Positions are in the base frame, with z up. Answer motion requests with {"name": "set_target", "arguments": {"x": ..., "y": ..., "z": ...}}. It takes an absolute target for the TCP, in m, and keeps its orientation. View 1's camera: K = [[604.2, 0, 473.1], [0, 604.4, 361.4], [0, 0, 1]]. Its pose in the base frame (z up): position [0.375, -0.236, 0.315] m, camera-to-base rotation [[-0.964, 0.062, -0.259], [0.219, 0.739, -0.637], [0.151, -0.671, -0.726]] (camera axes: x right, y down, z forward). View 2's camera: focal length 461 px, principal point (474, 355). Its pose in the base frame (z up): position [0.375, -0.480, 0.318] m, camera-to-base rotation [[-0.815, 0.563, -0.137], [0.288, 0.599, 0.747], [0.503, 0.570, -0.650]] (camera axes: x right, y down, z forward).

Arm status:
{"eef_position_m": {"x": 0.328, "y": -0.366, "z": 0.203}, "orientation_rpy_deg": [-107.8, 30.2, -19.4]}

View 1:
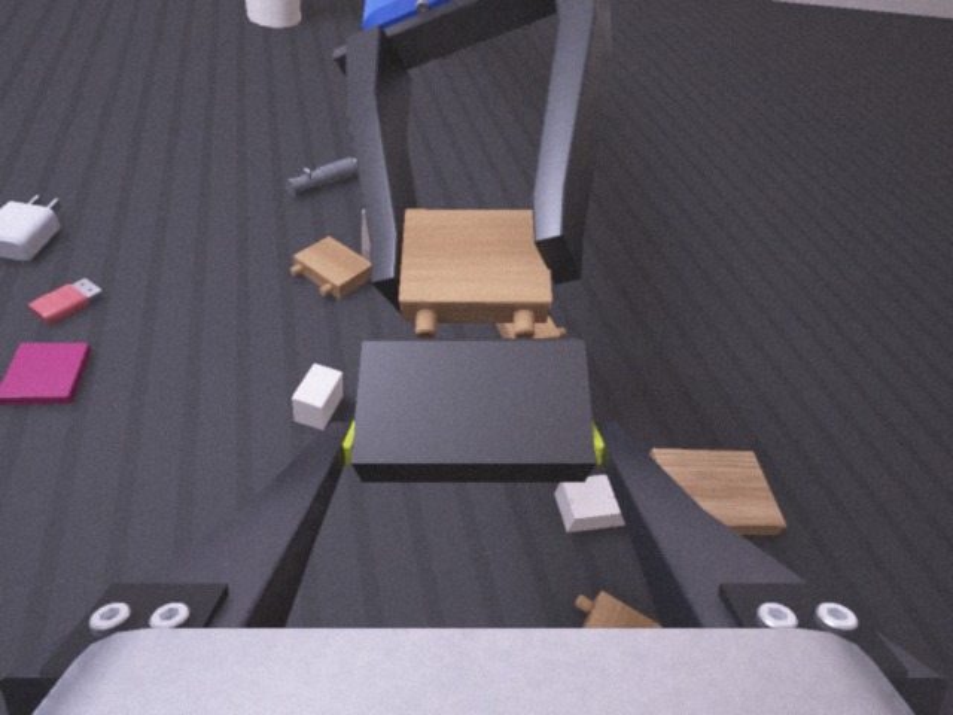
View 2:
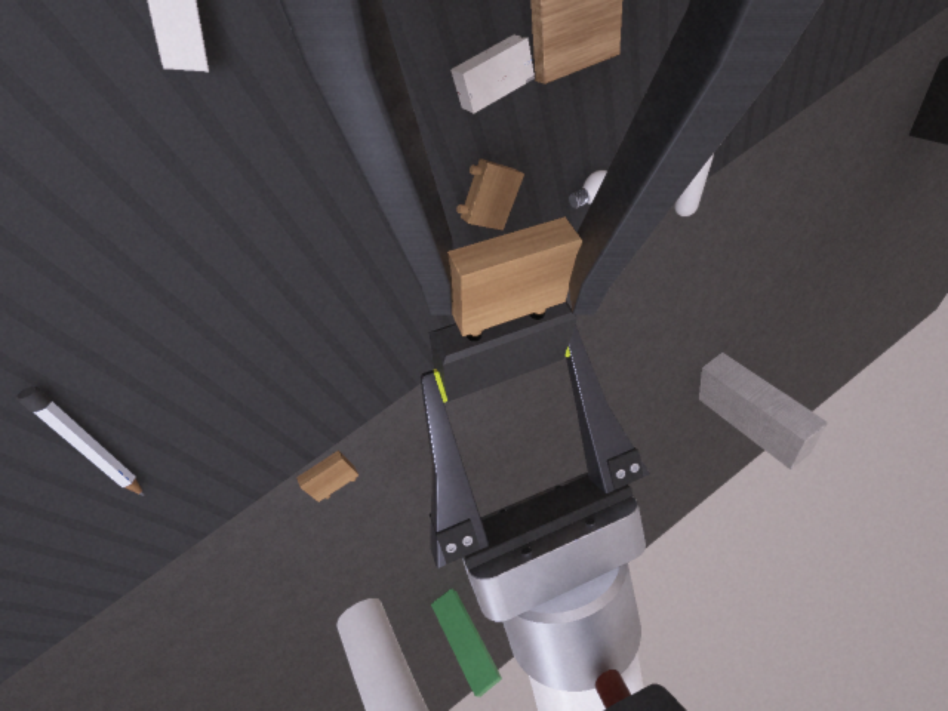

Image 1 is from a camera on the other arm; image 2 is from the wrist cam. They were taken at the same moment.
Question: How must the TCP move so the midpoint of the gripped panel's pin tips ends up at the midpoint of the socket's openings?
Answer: {"name": "set_target", "arguments": {"x": 0.329, "y": -0.363, "z": 0.202}}
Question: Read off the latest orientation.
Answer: [-107.8, 30.2, -19.4]
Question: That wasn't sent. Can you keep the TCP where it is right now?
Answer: {"name": "set_target", "arguments": {"x": 0.328, "y": -0.366, "z": 0.203}}
